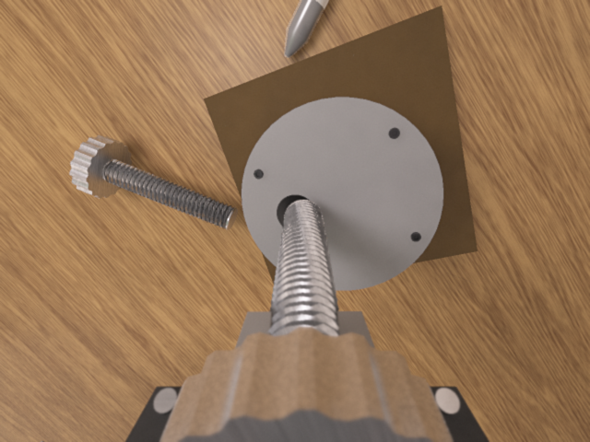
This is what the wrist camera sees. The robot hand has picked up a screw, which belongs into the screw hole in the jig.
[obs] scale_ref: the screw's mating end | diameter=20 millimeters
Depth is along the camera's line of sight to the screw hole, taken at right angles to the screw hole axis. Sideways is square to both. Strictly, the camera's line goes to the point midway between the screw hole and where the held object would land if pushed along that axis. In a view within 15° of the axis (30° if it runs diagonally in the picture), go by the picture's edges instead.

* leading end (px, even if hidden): (303, 217)
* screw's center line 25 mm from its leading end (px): (303, 238)
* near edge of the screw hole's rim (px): (304, 197)
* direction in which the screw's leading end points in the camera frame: [0.01, -0.40, 0.92]
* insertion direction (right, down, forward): [0.17, -0.34, 0.92]
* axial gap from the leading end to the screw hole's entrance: 4 mm
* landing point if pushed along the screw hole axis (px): (304, 214)
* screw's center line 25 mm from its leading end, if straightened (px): (294, 235)
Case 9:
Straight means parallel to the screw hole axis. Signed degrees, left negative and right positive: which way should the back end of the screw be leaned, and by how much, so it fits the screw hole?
-9.4°
